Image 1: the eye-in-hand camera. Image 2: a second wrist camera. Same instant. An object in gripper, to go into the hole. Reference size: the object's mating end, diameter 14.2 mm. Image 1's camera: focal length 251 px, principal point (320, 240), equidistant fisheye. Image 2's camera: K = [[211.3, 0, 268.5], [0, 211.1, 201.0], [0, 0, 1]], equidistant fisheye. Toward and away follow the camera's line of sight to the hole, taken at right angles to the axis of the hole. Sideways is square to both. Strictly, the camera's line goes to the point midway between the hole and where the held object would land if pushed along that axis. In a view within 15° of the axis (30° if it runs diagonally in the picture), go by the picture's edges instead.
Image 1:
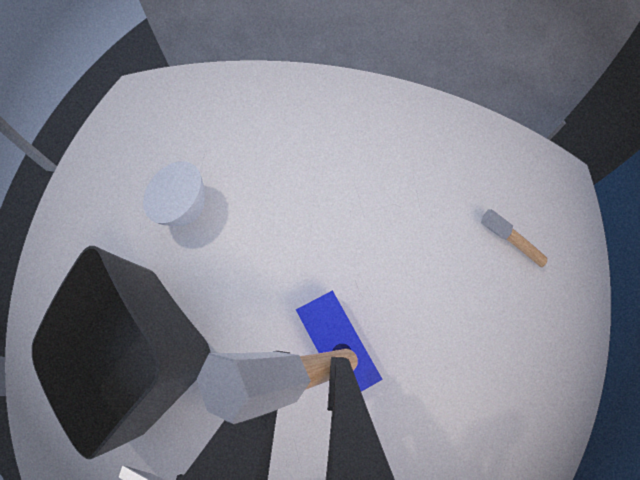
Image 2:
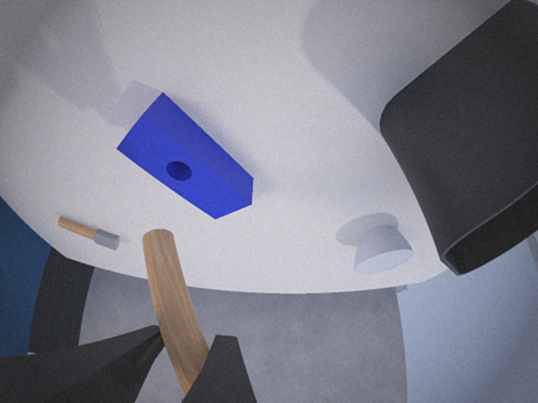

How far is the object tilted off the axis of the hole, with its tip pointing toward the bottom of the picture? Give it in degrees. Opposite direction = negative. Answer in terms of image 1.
3
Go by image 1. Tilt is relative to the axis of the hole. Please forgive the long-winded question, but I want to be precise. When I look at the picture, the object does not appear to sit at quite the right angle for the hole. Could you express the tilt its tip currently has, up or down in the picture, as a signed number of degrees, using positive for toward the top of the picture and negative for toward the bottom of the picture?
-3°
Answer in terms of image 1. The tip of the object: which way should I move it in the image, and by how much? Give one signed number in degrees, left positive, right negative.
25°
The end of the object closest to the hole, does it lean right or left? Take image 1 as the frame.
It leans right.
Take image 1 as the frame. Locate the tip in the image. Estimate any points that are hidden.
(345, 360)
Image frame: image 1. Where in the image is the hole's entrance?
(341, 353)
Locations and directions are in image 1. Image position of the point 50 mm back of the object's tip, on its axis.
(303, 372)
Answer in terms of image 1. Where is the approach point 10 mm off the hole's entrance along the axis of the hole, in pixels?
(343, 354)
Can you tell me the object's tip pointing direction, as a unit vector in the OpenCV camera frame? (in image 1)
[0.43, 0.33, 0.84]
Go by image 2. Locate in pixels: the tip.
(158, 238)
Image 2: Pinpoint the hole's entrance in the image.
(178, 171)
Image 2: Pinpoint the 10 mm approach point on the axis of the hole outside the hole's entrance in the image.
(173, 185)
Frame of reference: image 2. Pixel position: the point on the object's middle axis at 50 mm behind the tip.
(191, 358)
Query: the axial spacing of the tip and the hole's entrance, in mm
40 mm
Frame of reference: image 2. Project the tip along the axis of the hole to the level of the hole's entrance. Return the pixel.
(180, 171)
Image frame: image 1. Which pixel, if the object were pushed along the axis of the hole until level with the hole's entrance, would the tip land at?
(340, 352)
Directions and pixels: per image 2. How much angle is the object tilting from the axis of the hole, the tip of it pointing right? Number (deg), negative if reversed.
-21
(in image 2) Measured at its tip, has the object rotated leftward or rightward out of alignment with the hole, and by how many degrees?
Leftward, 21°
